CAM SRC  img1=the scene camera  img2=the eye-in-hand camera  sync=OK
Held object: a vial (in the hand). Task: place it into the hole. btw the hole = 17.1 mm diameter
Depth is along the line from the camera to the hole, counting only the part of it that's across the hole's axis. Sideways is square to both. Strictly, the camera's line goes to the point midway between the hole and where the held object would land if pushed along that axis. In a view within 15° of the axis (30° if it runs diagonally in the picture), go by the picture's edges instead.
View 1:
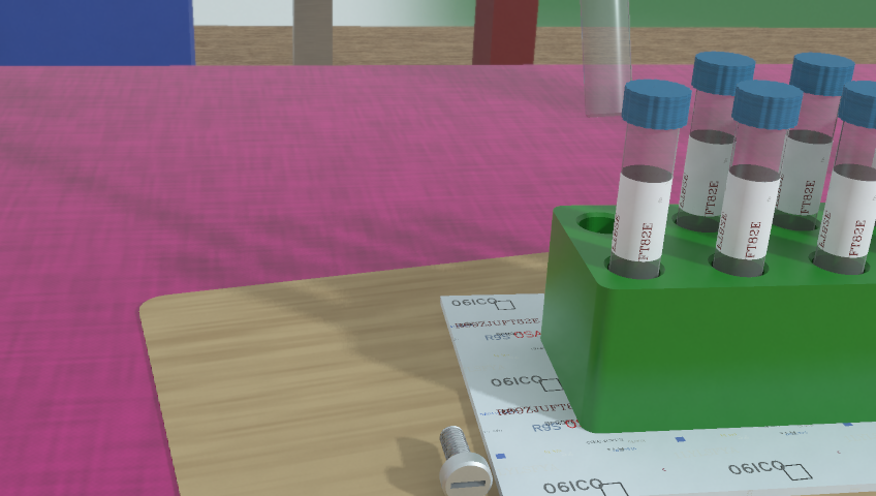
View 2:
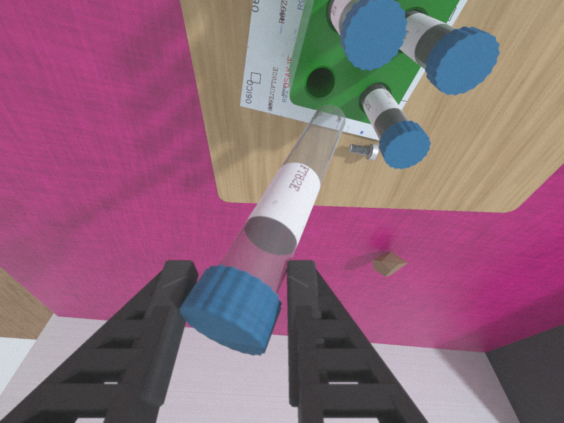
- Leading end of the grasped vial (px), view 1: (609, 116)
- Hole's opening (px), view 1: (603, 222)
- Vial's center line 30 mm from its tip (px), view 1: (605, 25)
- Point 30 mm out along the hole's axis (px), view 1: (613, 141)
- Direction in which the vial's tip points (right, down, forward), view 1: [0.06, 0.99, 0.11]
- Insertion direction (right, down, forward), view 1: [-0.05, 0.91, 0.41]
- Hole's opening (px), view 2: (320, 84)
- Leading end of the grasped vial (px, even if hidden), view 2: (329, 120)
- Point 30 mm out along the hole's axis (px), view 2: (326, 105)
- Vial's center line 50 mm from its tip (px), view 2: (300, 177)
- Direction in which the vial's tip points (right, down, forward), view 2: [0.34, -0.66, 0.67]
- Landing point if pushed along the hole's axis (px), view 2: (321, 90)
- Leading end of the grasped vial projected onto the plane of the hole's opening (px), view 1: (596, 225)
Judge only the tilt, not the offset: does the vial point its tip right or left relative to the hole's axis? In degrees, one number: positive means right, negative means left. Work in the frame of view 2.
17
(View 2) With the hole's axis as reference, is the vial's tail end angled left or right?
Left
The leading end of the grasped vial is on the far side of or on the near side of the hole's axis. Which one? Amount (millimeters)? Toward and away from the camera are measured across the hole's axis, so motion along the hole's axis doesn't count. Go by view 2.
Far side, 4 mm
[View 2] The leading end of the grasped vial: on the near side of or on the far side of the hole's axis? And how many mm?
Far side, 4 mm
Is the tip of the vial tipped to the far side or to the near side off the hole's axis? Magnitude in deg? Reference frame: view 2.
Far side, 8 degrees
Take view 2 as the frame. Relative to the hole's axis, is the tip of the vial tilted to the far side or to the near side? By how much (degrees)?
Far side, 8 degrees
